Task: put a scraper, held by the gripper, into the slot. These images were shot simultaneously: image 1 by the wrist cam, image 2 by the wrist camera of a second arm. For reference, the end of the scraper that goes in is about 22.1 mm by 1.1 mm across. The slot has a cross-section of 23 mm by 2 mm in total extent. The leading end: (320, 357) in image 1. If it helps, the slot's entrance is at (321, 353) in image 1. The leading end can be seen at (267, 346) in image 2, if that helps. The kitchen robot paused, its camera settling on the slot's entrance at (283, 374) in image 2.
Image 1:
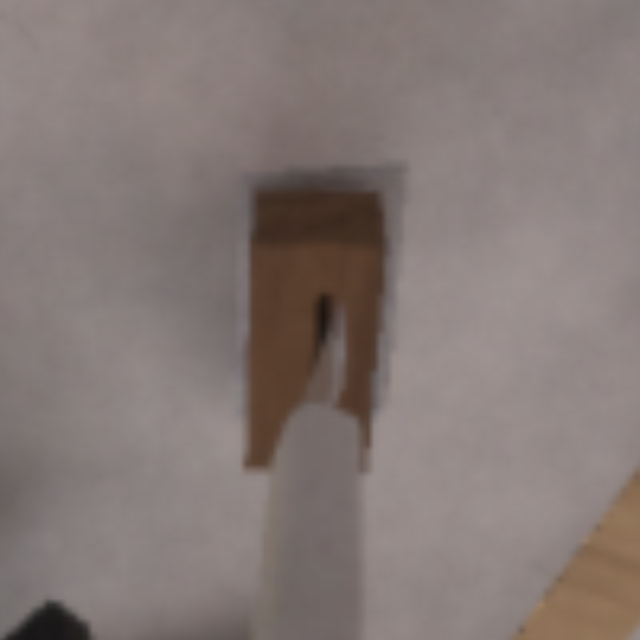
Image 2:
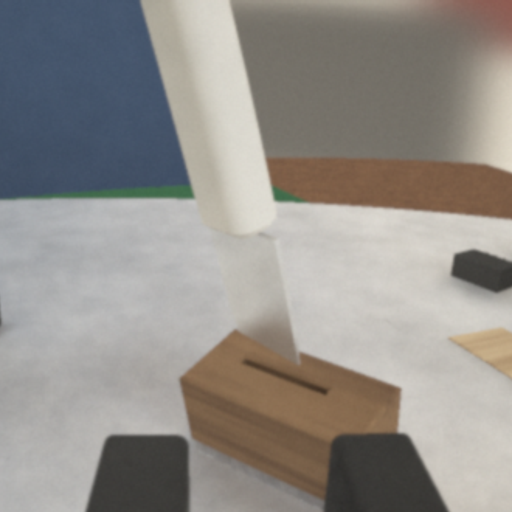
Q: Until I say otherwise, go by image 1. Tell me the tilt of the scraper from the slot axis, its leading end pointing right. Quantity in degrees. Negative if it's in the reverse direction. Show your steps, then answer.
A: Leading end at (320, 357)
50 mm back along its center line: (311, 514)
If it were straight, that would be at (325, 543)
The difference has a component of 12.6 px left
At about 7.23 px/mm, that's 12.6 / 7.23 = 1.7 mm
Its tail end leans asin(1.7 / 50) = 2° that way, so its leading end points right
Final answer: 2
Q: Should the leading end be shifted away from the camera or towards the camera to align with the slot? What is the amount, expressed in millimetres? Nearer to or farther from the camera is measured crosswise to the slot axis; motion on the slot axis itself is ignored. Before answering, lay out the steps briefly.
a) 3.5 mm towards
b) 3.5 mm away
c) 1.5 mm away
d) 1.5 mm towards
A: Image 1: leading end at (320, 357), slot at (321, 353)
Image 2: leading end at (267, 346), slot at (283, 374)
Let g be the gap along the axis, d the offset away from image 1's camera, and s the offset to the right in image 1
s ≈ -0.1 mm
In image 1 it looks 0.5 mm out along the axis: 0.51 g + 0.86 d = 0.5
In image 2 it looks 6.4 mm out along the axis: 0.77 g - 0.34 d + 0.55 s = 6.4
Solving: g = 6.8 mm, d = -3.5 mm
Final answer: b
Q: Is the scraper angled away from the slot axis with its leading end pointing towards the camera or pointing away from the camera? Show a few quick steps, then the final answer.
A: If it were straight, the scraper would be seen about 31° from end-on
It's seen about 26° from end-on
Its tail end leans 31 - 26 = 5° towards the camera, so its leading end points away from the camera
Final answer: away
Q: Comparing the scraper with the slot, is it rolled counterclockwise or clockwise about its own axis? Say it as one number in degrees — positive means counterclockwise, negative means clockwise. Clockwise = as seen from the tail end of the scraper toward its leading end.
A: -15
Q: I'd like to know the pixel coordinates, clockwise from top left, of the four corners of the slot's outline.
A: (318, 294), (330, 295), (323, 410), (312, 409)
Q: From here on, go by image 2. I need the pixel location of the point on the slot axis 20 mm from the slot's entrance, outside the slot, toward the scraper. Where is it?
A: (277, 301)
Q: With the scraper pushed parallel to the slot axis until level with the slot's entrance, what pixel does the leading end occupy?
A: (270, 370)
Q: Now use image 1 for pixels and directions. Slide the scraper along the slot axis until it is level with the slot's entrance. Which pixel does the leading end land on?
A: (320, 336)
